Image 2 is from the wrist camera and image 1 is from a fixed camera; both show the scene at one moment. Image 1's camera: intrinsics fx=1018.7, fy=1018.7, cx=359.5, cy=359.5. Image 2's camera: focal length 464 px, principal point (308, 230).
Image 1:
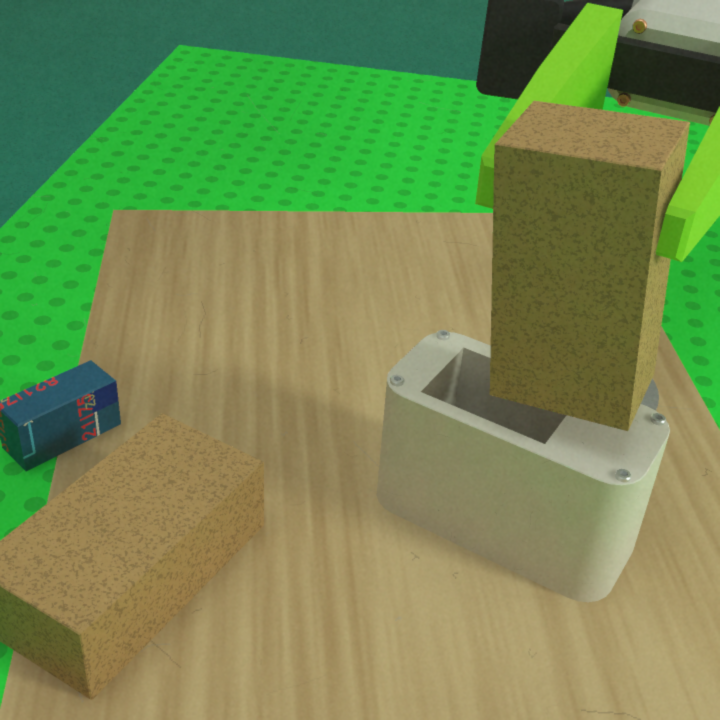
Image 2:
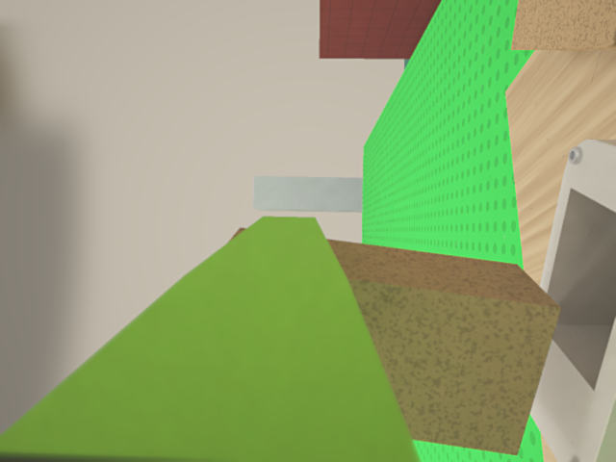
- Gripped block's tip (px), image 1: (572, 385)
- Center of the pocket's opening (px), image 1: (501, 393)
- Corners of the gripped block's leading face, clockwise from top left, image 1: (522, 343), (654, 374), (627, 432), (489, 395)
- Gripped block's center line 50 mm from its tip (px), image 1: (583, 249)
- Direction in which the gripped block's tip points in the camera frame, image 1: [0.06, 0.80, 0.60]
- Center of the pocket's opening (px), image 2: (581, 284)
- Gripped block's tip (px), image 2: (518, 354)
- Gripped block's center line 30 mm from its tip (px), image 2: (413, 339)
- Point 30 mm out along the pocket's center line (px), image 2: (469, 282)
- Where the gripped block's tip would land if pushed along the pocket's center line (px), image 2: (565, 355)
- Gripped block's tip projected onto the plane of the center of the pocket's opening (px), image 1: (565, 417)
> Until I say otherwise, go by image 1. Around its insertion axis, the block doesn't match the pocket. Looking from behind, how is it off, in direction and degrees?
Counter-clockwise by 5°
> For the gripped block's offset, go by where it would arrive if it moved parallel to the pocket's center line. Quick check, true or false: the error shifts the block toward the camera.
True
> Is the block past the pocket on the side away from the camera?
No
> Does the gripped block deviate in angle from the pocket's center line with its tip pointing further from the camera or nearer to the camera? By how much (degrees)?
Further, 2°
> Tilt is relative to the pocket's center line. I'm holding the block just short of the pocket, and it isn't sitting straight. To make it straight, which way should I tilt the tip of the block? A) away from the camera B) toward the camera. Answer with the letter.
B
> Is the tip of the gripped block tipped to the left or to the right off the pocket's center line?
Right
